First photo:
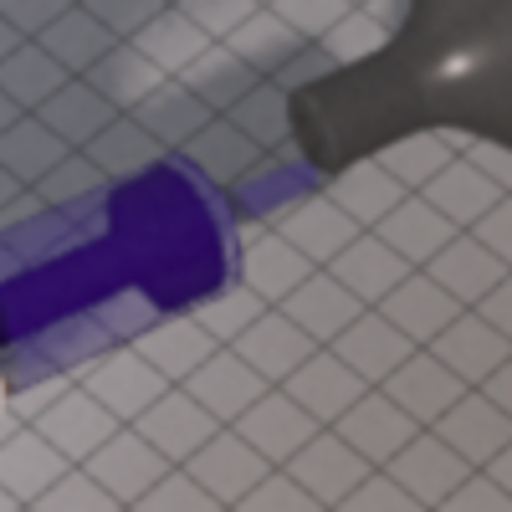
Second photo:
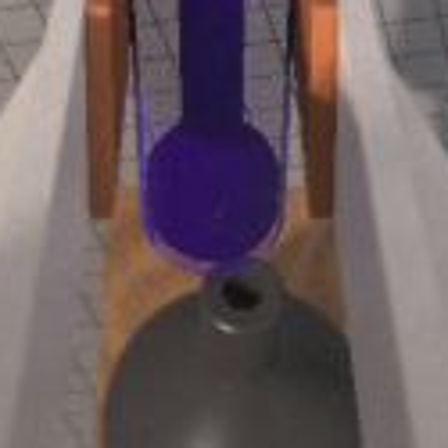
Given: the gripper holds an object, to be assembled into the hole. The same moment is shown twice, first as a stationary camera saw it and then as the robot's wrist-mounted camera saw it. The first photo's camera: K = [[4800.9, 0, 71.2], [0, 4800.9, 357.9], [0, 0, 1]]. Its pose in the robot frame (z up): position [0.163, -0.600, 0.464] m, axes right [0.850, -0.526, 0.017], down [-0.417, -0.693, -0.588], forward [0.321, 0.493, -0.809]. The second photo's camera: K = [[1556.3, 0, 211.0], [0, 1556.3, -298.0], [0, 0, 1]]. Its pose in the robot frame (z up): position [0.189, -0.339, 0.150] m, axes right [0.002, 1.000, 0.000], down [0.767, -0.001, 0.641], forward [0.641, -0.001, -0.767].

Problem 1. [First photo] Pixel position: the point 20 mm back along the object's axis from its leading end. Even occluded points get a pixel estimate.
(156, 243)
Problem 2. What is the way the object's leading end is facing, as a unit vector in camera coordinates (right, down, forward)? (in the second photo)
[0.00, 0.74, 0.67]
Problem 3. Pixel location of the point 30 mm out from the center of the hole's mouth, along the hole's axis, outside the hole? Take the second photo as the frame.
(245, 147)
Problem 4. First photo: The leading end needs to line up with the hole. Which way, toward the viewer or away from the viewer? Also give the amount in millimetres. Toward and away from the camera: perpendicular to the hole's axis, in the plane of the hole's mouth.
1 mm away
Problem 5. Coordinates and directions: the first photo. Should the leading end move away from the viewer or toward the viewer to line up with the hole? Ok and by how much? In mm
1 mm away
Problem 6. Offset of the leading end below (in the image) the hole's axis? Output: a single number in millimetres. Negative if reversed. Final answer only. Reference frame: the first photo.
+4
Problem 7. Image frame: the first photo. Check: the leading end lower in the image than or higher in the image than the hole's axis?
Lower
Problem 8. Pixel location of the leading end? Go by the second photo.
(213, 268)
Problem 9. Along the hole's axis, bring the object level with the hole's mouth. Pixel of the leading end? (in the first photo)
(326, 164)
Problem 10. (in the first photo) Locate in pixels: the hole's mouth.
(309, 133)
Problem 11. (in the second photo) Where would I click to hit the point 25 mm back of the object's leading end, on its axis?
(212, 156)
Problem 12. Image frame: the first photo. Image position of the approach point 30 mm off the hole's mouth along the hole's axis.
(78, 245)
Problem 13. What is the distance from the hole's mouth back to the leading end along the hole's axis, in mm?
2
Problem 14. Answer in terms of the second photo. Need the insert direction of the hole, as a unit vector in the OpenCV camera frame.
[0.00, 0.77, 0.64]
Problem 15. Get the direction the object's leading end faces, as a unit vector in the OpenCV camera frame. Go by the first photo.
[0.85, -0.40, 0.35]
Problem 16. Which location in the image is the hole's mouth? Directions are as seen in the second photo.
(242, 291)
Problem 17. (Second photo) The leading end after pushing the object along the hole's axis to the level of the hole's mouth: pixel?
(213, 278)
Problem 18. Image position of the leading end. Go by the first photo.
(309, 173)
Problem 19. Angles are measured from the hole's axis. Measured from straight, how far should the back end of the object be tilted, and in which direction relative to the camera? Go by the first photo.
2°, away from the camera
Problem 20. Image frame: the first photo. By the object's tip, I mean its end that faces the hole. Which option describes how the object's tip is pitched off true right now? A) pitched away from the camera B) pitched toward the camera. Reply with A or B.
A
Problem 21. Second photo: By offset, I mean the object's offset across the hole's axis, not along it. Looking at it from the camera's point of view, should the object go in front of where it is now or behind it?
front
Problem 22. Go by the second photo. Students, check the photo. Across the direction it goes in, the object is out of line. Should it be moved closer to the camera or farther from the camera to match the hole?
Closer
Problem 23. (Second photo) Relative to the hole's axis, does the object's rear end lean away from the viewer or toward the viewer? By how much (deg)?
2° toward
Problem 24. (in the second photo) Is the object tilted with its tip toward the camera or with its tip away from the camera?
It's tilted 2° with its tip away from the camera.
